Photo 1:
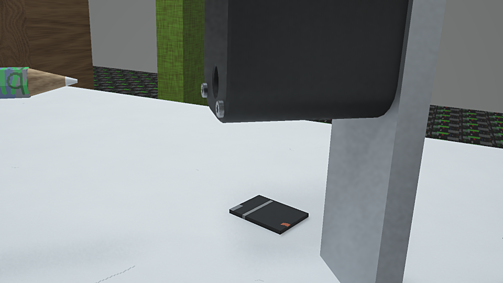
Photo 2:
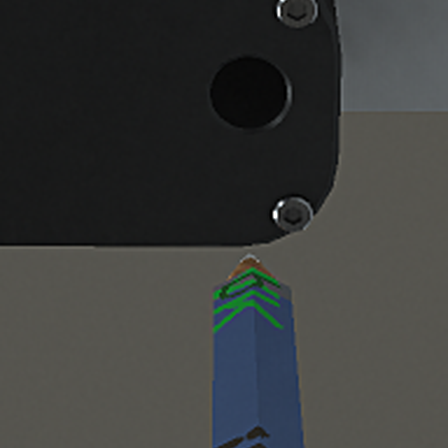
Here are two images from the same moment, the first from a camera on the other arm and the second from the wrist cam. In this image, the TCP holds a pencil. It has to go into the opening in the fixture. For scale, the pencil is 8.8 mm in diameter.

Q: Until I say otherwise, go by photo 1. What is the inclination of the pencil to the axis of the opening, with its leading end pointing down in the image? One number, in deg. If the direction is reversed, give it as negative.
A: -1
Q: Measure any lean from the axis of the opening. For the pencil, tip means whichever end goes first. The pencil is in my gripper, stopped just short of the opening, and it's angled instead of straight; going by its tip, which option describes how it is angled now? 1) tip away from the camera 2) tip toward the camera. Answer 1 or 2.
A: 1
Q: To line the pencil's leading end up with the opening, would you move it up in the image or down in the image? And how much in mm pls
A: down, 1 mm
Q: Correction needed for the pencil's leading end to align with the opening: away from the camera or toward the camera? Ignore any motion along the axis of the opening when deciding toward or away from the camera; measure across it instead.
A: toward
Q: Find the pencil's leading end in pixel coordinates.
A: (77, 81)
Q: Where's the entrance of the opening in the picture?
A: (215, 81)
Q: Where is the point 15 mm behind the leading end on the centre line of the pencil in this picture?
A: (17, 82)
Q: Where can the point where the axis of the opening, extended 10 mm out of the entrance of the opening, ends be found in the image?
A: (181, 81)
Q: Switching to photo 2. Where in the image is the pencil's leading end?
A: (249, 257)
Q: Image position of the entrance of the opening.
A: (248, 94)
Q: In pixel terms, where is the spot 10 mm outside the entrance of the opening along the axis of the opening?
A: (249, 127)
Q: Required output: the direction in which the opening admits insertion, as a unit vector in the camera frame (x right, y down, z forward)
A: [0.01, -0.45, 0.89]
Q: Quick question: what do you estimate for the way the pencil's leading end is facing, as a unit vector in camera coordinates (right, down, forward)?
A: [0.00, -0.40, 0.91]
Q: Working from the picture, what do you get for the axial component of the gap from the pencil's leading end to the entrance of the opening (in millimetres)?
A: 38 mm
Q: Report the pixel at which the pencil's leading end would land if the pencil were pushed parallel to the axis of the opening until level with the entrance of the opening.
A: (248, 115)
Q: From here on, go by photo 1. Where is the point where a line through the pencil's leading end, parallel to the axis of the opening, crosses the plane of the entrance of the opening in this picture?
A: (213, 79)
